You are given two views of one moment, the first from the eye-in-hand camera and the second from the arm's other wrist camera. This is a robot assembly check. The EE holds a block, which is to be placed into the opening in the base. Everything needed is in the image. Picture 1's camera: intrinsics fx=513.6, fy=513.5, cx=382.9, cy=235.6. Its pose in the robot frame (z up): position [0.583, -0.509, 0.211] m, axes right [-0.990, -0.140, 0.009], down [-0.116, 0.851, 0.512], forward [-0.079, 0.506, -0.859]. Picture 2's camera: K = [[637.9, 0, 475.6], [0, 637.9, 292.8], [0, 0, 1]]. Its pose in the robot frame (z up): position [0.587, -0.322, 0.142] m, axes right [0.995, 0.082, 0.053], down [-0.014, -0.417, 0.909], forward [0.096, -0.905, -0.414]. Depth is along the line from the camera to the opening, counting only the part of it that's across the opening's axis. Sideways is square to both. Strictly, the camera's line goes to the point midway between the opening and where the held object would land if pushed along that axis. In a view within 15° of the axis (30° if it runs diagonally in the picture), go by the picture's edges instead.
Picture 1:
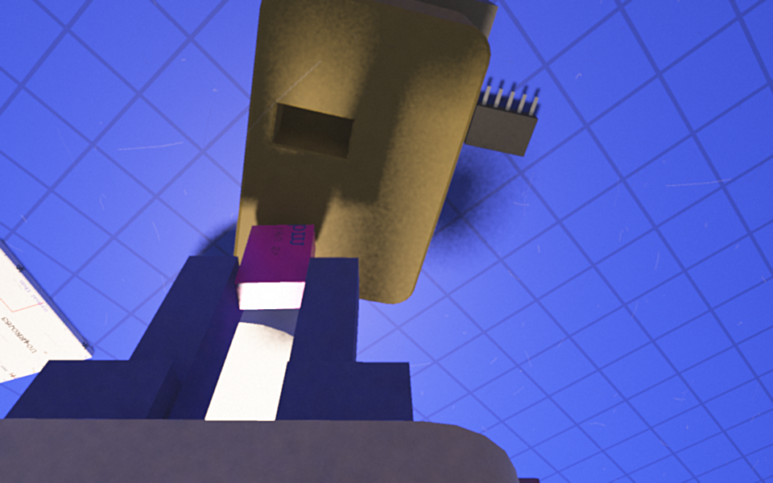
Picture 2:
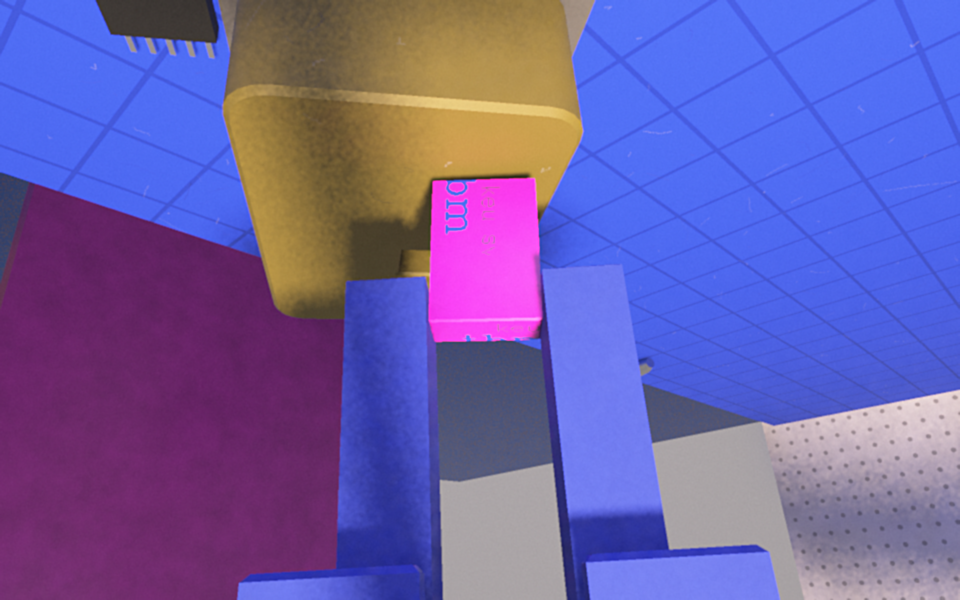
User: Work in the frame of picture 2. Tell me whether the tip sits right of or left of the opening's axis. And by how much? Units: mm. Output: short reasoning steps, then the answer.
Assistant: Tip at (484, 192), opening at (445, 264)
Gap along the axis ≈ 2.2 mm
Pushed straight in, it lands at (483, 182)
Its miss has a component of 42.3 px right
Scale that way ≈ 4.62 px/mm
Offset = 42.3 / 4.62 = 9.2 mm
Final answer: 9.2 mm right
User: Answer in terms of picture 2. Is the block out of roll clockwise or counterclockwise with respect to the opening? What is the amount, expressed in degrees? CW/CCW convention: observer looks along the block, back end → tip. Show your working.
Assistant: Across its tip, its midline runs from (435, 194) to (533, 191)
Matched to the opening, that would run from (435, 187) to (532, 197)
So it's rolled about 12° counterclockwise
Final answer: 12 degrees counterclockwise
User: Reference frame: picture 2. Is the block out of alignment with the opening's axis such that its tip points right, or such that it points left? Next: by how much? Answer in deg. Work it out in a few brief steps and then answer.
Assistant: Tip at (484, 192)
20 mm back along its center line: (485, 285)
If it were straight, that would be at (491, 287)
The difference has a component of 5.5 px left
At about 5.62 px/mm, that's 5.5 / 5.62 = 1.0 mm
Its back end leans asin(1.0 / 20) = 3° that way, so its tip points right
Final answer: 3 degrees right
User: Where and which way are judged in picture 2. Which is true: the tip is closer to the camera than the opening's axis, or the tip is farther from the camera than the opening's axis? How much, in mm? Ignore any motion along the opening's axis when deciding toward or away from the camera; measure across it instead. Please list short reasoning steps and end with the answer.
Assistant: Picture 2: tip at (484, 192), opening at (445, 264)
Picture 1: tip at (284, 237), opening at (312, 132)
Let g be the gap along the axis, d the offset away from picture 2's camera, and s the offset to the right in picture 2
s ≈ 9.2 mm
In picture 2 it looks -13.4 mm out along the axis: 0.89 g + 0.46 d - 0.02 s = -13.4
In picture 1 it looks 33.3 mm out along the axis: 0.35 g - 0.89 d + 0.29 s = 33.3
Solving: g = 2.4 mm, d = -33.5 mm
Final answer: 33.5 mm closer
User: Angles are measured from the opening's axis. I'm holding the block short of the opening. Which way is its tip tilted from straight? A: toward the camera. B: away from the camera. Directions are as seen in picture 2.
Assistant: B
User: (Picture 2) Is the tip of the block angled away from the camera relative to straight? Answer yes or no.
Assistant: yes
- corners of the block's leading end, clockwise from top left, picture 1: (252, 224), (314, 224), (315, 248), (255, 249)
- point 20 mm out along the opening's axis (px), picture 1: (304, 159)
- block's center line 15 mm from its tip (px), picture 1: (279, 265)
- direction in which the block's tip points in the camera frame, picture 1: [-0.06, -0.54, 0.84]
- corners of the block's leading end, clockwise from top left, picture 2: (433, 179), (534, 177), (533, 204), (437, 207)
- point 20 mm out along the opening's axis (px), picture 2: (448, 342)
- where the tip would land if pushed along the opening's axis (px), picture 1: (285, 233)
